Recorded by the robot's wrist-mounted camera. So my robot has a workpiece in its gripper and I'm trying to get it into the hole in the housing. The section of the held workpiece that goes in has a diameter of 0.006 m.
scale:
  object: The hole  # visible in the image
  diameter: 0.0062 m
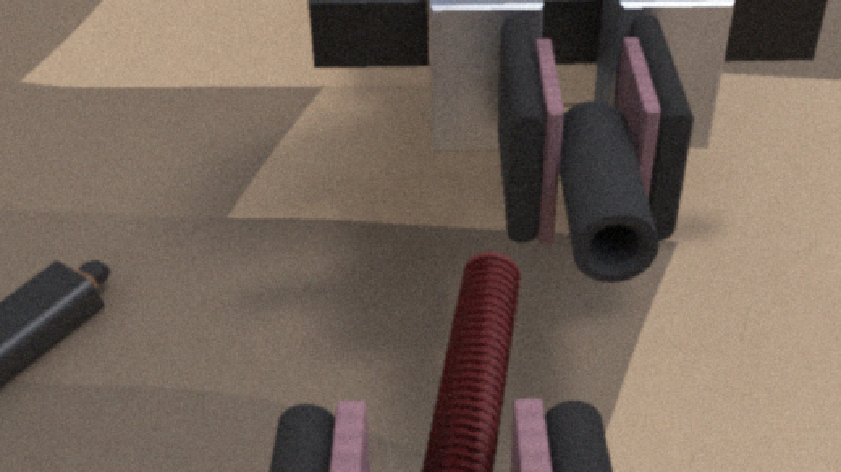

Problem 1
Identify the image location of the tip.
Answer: (492, 273)
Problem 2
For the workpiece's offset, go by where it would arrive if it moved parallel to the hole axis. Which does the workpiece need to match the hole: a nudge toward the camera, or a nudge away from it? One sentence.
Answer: It needs a nudge away from the camera.
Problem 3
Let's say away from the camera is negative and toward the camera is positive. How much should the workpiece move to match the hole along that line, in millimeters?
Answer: -16.4 mm
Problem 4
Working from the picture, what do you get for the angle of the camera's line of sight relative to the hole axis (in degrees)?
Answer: 38°
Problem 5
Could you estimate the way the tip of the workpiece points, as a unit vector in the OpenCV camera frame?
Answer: [0.15, -0.66, 0.73]
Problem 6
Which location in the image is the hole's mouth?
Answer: (615, 249)
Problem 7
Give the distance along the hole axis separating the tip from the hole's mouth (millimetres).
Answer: 21.5 mm
